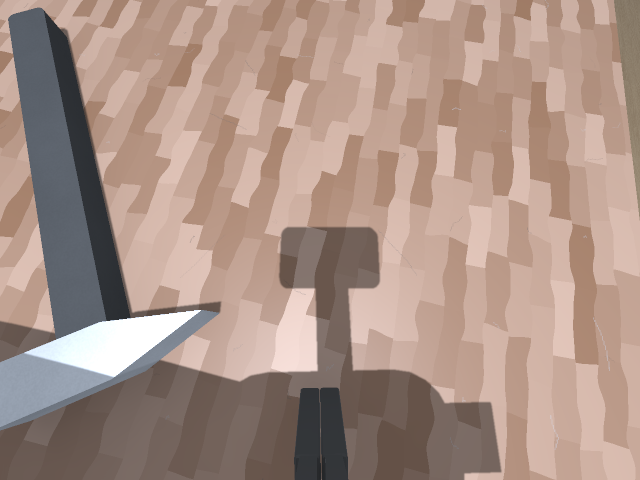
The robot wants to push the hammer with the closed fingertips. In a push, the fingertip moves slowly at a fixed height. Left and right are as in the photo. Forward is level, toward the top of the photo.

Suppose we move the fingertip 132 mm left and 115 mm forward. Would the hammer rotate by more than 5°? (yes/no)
yes
